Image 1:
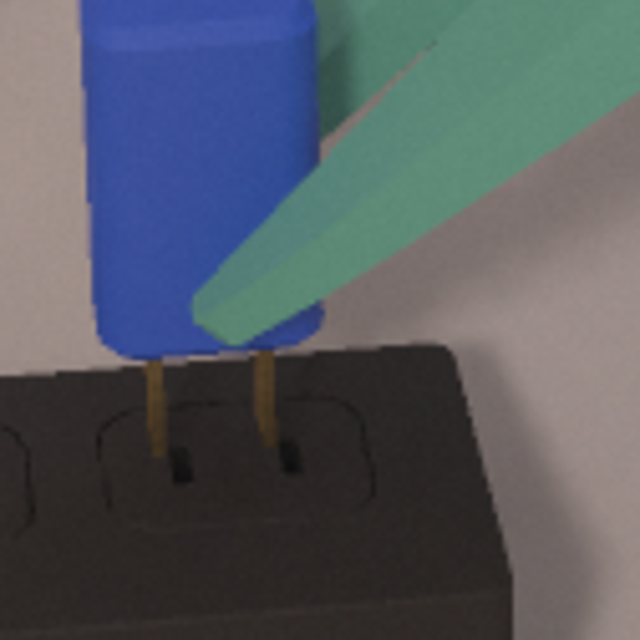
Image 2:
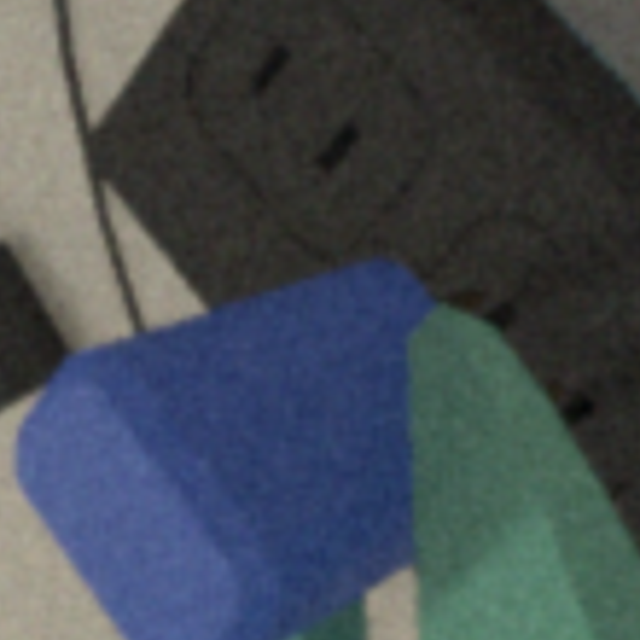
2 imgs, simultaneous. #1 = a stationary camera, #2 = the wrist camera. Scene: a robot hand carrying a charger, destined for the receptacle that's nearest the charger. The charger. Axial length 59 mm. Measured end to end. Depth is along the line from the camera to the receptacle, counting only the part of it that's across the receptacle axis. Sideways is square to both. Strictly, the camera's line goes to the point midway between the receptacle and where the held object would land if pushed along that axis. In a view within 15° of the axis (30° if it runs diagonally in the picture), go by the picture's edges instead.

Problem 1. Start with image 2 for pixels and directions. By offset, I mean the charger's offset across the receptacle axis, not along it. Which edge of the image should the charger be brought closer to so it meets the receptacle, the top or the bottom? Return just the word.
bottom

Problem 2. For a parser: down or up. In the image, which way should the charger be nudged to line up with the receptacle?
down
